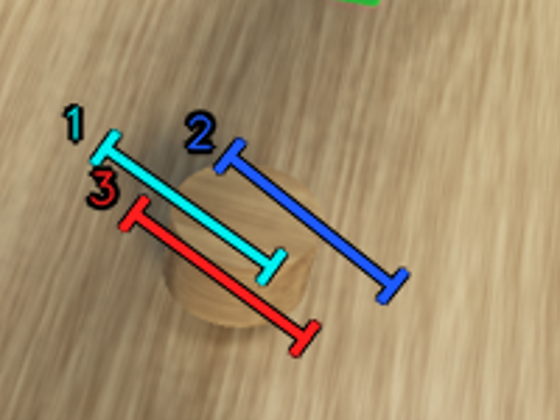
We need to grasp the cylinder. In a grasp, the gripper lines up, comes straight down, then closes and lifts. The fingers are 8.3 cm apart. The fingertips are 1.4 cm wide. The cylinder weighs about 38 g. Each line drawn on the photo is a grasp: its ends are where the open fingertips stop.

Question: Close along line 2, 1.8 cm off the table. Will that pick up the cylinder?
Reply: No.
